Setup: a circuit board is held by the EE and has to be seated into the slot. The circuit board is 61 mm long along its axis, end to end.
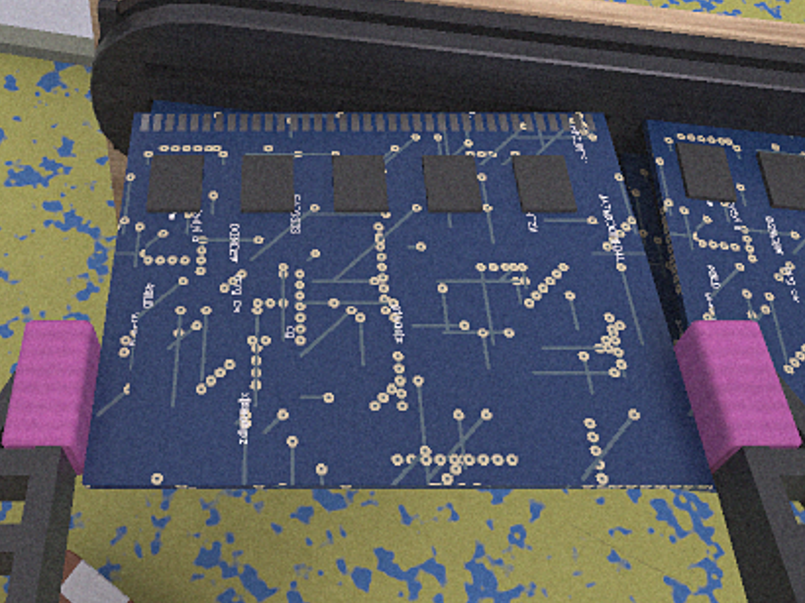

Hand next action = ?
Swing the circuit board's tail end 4° left and 4° to the far side, pivoting on its leading end. Twist it 6° clockwise, as seen from its tail end. Move the circuit board 2 mm right and 1 mm to the far side. Then slide it straight in.
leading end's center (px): (368, 115)
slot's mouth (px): (378, 96)
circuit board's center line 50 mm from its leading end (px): (390, 399)
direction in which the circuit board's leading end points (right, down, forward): [0.00, -0.80, 0.61]
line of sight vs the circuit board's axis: 47°
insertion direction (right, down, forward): [0.07, -0.83, 0.55]
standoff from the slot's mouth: 5 mm
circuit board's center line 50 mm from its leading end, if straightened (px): (362, 408)
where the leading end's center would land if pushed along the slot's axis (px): (368, 90)
